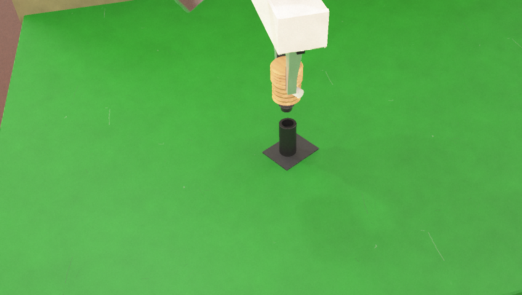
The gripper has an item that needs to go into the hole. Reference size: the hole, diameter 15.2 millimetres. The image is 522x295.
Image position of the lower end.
(286, 109)

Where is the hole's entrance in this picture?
(287, 123)

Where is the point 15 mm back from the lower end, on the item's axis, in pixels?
(286, 99)

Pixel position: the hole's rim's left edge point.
(281, 123)

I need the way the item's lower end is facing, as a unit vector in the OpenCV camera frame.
[0.02, 0.72, 0.69]

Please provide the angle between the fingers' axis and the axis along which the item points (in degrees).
0.0

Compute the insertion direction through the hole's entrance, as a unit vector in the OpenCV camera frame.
[0.03, 0.75, 0.66]

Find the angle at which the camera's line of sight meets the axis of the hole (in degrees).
50.8

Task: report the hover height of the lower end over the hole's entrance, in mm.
15.6

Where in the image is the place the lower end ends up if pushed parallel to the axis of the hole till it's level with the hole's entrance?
(286, 118)

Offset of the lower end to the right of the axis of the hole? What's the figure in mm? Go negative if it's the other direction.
-1.5

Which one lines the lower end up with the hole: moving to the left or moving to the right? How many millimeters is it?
1.5 mm right

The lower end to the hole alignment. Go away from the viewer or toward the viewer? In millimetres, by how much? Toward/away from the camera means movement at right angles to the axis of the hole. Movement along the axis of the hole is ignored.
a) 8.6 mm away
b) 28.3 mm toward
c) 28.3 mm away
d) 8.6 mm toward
d
